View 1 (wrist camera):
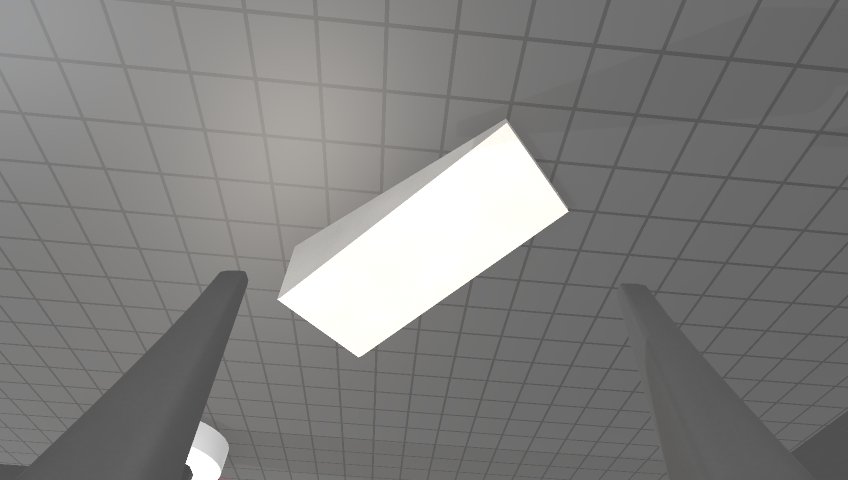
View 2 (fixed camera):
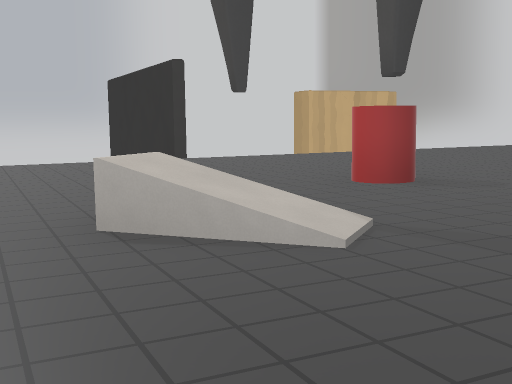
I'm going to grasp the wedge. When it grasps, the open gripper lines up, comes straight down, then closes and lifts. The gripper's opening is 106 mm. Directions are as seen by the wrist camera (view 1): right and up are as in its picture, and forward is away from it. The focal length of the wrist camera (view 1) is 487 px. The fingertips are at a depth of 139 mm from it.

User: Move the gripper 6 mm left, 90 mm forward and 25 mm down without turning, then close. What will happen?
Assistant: A finger catches its edge, and pushes it aside.

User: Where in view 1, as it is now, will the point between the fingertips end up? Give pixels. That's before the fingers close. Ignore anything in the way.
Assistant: (415, 318)

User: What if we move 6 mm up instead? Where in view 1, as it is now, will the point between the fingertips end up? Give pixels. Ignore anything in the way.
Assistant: (431, 260)

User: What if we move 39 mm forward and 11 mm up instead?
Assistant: (429, 243)
